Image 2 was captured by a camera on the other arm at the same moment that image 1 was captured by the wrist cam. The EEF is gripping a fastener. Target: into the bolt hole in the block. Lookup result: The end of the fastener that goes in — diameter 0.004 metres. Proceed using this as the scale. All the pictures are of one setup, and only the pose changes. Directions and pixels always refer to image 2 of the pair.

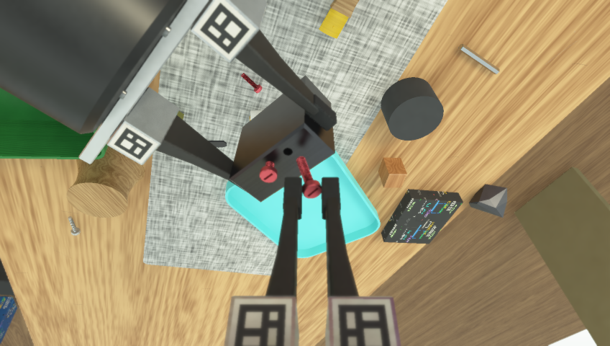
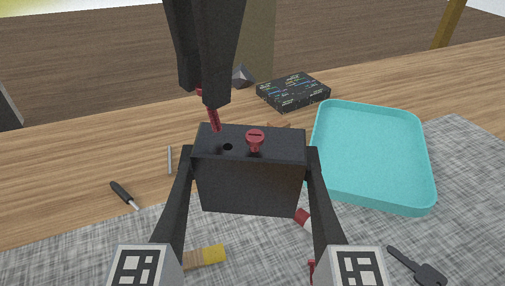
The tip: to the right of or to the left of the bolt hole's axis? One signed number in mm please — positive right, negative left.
-3.5
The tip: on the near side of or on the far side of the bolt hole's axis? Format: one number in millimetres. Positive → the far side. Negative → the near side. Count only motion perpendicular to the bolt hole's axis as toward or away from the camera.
4.5
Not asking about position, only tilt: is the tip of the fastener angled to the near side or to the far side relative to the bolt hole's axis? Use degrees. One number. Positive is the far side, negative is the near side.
-12
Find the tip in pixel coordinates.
(217, 129)
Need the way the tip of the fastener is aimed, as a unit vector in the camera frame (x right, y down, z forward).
[0.16, 0.78, 0.61]

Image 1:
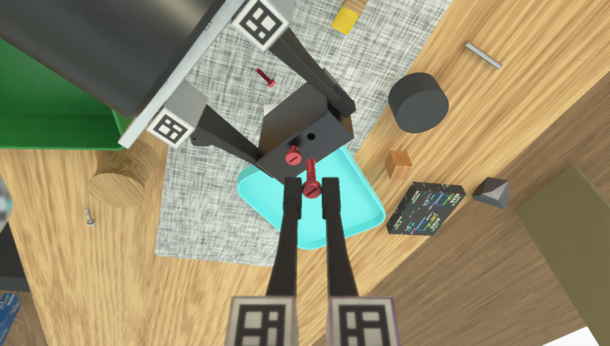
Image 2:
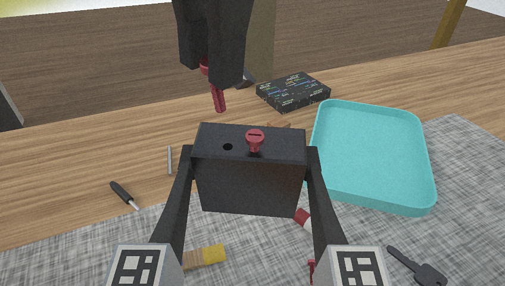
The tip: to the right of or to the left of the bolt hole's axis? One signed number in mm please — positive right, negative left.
-1.5
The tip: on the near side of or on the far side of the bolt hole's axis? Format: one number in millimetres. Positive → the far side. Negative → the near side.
-1.4
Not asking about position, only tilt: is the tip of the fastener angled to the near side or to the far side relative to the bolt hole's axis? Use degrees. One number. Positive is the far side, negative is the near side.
2
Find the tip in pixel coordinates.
(220, 109)
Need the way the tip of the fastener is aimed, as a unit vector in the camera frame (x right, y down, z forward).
[0.06, 0.63, 0.78]

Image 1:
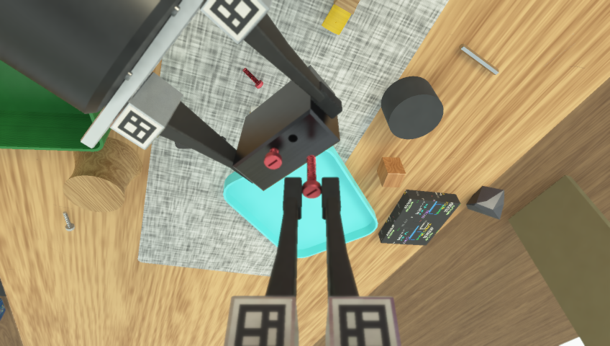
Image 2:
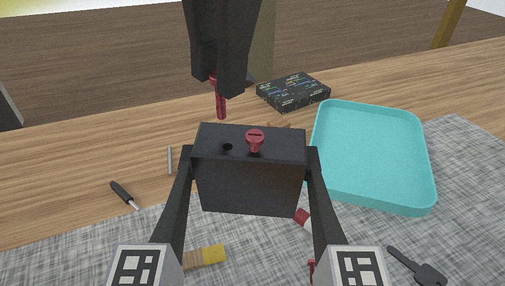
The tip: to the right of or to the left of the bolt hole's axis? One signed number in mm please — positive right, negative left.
-1.5
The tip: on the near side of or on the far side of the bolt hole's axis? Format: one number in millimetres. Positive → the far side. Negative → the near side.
9.0
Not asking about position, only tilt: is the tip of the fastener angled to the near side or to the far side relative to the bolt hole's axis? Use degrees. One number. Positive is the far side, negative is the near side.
-2
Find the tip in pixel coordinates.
(221, 117)
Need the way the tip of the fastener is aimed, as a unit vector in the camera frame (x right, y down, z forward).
[-0.04, 0.69, 0.73]

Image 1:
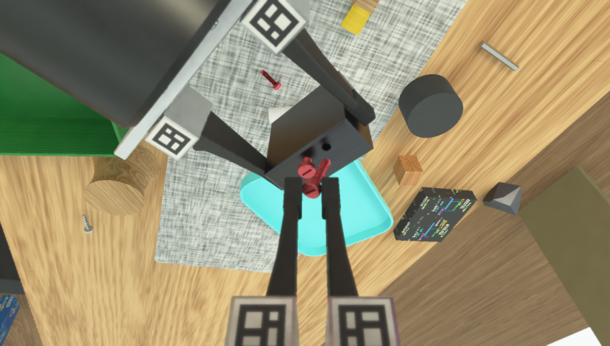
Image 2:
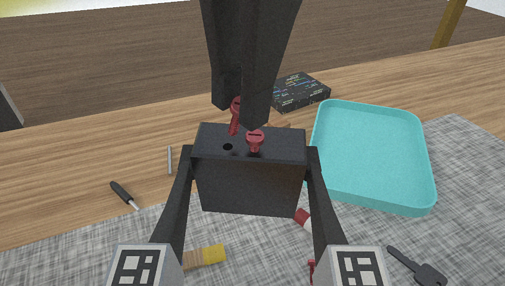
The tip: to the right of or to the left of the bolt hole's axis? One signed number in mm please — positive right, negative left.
2.3
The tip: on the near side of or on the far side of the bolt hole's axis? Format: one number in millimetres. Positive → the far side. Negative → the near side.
1.8
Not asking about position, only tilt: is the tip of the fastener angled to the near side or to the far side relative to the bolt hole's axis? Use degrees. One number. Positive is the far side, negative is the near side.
17
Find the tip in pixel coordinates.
(232, 132)
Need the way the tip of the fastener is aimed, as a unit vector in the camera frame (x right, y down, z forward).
[-0.22, 0.41, 0.88]
